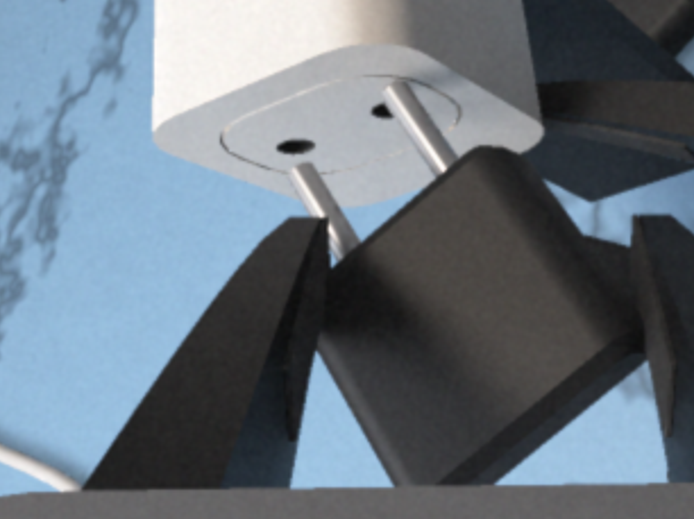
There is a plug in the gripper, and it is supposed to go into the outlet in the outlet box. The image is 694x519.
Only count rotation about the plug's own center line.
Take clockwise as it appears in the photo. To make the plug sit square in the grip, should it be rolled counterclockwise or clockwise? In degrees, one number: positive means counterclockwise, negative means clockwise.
-27.3
